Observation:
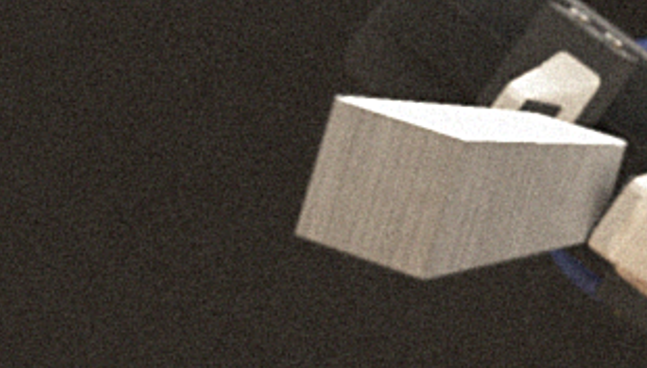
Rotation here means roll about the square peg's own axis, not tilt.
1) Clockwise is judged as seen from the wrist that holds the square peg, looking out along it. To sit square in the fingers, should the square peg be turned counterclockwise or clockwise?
counterclockwise
